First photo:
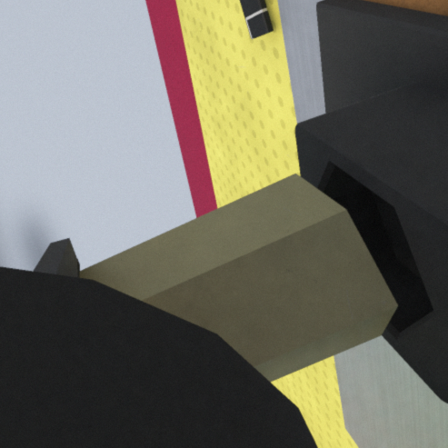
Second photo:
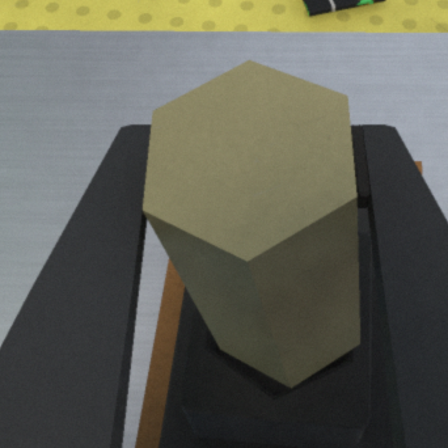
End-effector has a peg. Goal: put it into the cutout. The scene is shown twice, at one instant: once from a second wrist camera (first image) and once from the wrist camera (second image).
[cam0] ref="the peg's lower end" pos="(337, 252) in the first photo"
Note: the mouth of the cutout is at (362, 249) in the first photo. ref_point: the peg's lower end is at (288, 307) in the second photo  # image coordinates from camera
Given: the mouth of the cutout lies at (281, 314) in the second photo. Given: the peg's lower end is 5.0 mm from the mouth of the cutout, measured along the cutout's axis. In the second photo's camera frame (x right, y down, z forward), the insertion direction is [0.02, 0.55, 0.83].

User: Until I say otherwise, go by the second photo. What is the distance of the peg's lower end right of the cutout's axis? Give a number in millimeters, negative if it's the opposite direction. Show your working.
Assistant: Tip at (288, 307), cutout at (281, 314)
Gap along the axis ≈ 5.0 mm
Pushed straight in, it lands at (288, 315)
Its miss has a component of 7.0 px right
Scale that way ≈ 4.54 px/mm
Offset = 7.0 / 4.54 = 1.5 mm
Final answer: 1.5

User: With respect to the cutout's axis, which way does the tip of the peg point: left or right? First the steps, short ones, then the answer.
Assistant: Tip at (288, 307)
50 mm back along its center line: (259, 193)
If it were straight, that would be at (294, 193)
The difference has a component of 34.7 px left
At about 6.44 px/mm, that's 34.7 / 6.44 = 5.4 mm
Its back end leans asin(5.4 / 50) = 6° that way, so its tip points right
Final answer: right

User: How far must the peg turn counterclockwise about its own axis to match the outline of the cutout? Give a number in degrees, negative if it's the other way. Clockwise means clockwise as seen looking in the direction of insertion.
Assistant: -6
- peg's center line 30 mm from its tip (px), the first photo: (193, 315)
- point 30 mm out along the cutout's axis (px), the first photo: (214, 300)
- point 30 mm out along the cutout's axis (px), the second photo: (282, 258)
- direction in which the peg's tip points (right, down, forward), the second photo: [0.13, 0.55, 0.82]
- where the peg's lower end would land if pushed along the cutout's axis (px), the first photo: (362, 243)

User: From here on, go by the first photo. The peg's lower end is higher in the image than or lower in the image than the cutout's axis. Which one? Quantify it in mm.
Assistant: higher, 1.0 mm

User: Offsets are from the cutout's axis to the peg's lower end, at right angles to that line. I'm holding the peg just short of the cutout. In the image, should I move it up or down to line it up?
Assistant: down
